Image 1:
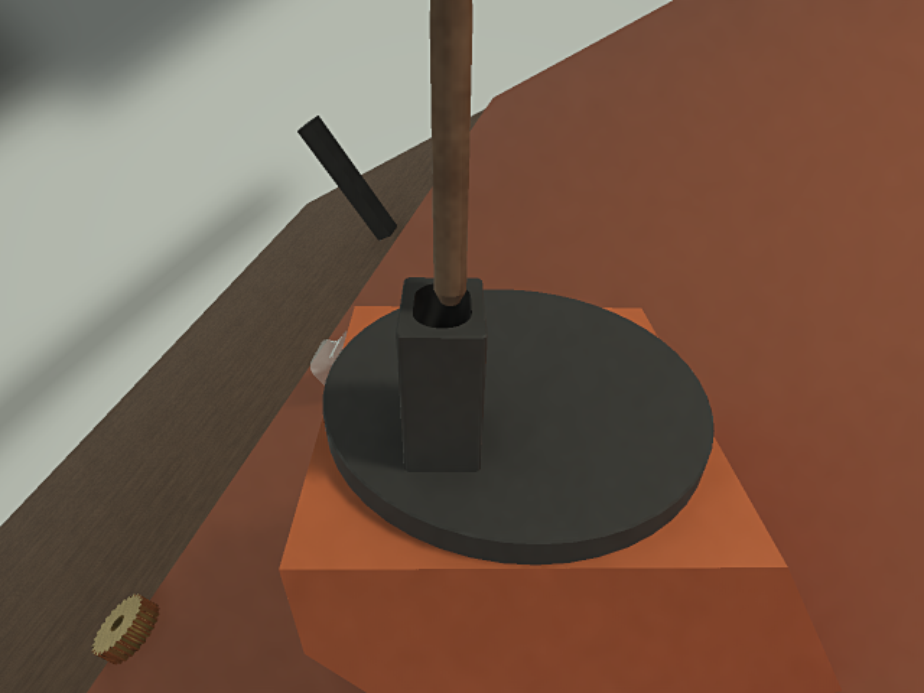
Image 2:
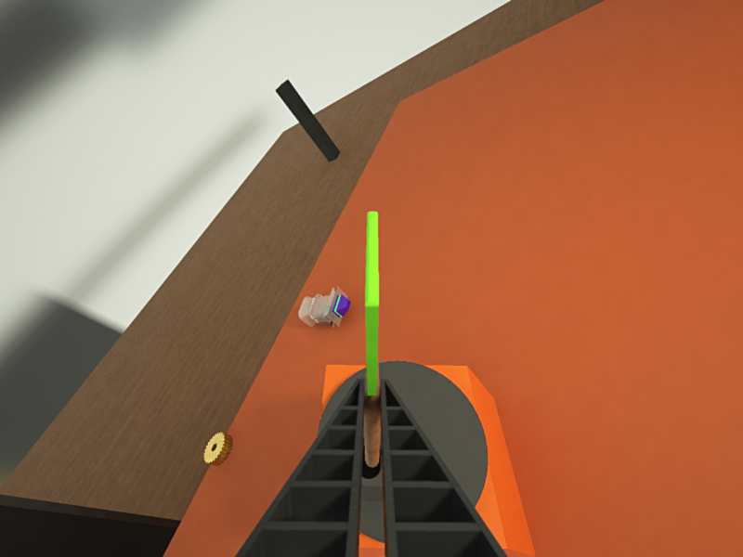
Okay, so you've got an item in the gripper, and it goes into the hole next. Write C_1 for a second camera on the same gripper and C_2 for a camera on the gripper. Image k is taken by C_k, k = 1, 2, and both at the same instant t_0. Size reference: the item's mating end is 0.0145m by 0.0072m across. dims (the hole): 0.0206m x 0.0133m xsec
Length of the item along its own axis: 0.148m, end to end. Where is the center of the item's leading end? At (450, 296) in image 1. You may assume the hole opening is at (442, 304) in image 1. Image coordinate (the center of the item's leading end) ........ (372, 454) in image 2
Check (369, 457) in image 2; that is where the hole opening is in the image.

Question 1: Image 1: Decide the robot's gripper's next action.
It's lined up and straight, so push it straight in.
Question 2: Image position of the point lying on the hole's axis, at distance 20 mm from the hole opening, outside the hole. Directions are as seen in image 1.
(442, 221)
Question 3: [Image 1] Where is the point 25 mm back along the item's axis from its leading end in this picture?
(450, 189)
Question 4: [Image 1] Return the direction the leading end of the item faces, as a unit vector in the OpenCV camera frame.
[-0.02, 0.82, 0.57]
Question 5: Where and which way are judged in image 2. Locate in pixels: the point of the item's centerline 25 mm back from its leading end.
(372, 439)
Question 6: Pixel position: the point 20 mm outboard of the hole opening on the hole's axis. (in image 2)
(368, 445)
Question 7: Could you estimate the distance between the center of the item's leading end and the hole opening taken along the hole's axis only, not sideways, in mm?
1.4
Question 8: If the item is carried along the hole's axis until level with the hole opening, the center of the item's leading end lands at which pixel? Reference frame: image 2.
(372, 455)
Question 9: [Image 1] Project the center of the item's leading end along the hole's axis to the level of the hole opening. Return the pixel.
(450, 301)
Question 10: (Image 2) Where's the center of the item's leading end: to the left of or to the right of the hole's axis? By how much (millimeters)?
1.8 mm right
